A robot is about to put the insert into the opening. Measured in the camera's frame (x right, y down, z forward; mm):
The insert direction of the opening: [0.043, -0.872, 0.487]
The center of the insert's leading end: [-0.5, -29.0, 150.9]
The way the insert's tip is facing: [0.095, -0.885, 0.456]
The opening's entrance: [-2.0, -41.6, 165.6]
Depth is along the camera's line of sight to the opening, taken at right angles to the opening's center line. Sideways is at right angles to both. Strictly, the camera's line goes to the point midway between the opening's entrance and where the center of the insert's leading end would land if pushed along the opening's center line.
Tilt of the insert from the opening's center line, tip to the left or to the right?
right
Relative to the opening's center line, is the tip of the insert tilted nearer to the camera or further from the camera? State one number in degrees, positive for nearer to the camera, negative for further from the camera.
2
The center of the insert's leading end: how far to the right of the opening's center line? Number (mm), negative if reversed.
2
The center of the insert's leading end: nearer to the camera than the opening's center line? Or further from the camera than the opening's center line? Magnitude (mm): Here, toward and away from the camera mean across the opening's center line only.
nearer, 7 mm
